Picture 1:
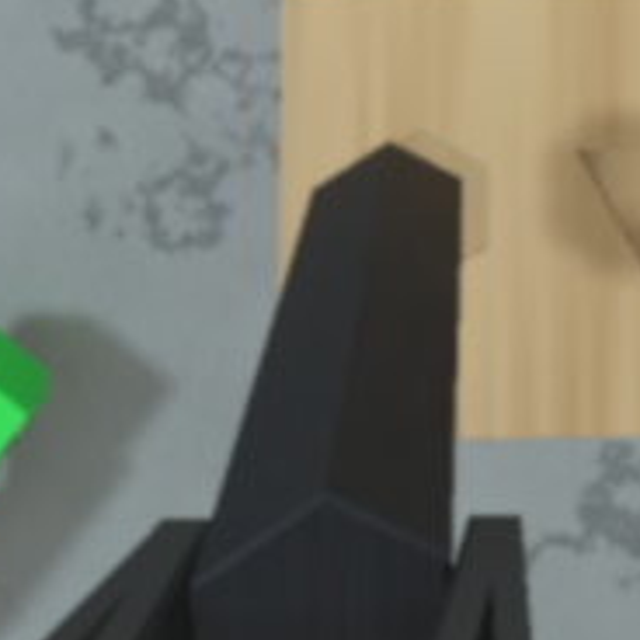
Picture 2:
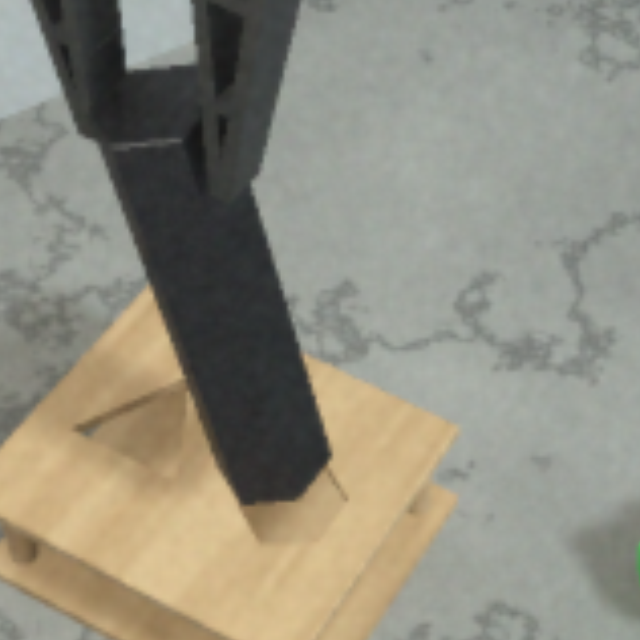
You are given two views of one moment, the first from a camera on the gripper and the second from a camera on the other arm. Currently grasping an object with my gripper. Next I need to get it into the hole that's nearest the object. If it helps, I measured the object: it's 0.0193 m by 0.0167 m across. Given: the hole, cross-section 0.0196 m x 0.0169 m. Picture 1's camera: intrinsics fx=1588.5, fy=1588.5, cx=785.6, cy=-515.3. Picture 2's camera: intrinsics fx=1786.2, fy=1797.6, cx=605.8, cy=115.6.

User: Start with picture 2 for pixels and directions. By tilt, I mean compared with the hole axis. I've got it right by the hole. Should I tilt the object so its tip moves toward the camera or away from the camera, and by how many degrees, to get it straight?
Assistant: Tip away from the camera, 6°

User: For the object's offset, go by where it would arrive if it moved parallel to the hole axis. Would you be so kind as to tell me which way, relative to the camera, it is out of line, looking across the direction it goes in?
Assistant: Toward the camera

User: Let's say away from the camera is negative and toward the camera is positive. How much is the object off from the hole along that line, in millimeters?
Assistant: +3.0 mm

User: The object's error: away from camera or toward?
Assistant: Toward the camera.

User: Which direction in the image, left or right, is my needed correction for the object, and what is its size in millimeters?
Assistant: Right, 2.1 mm

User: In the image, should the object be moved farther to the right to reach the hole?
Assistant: Yes

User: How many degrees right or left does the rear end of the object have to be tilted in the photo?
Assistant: 8° right.

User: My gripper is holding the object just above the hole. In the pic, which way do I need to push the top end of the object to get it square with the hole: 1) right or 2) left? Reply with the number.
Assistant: 1

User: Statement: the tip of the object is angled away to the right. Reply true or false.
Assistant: true
